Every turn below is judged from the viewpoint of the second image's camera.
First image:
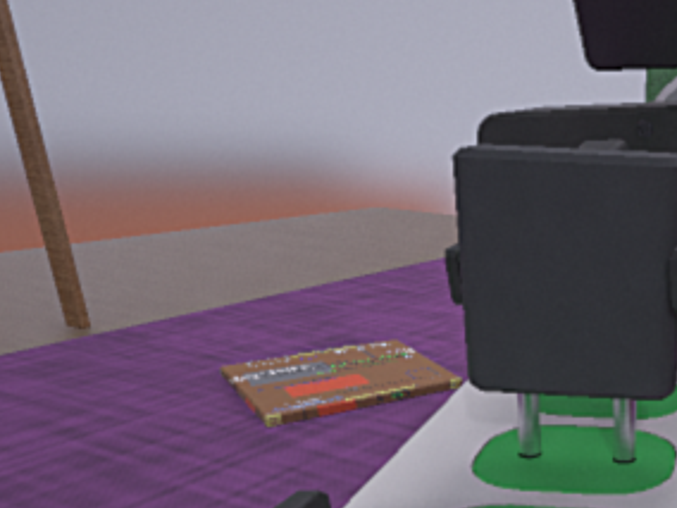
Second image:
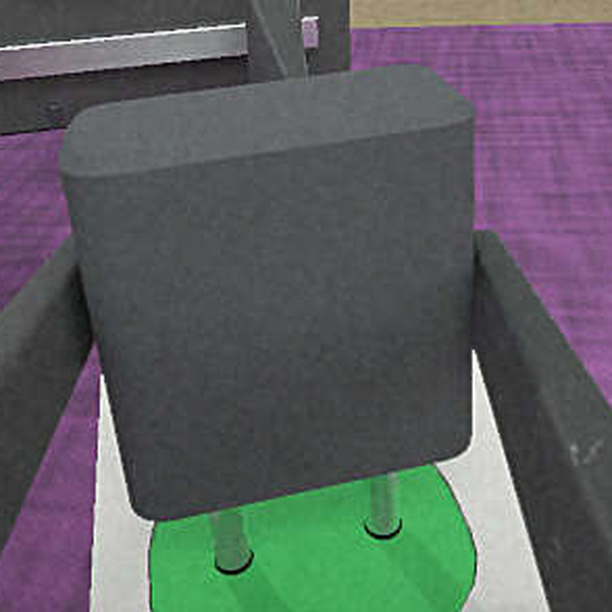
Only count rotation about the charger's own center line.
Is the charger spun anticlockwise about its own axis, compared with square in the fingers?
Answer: Yes
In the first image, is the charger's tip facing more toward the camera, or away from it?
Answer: Away
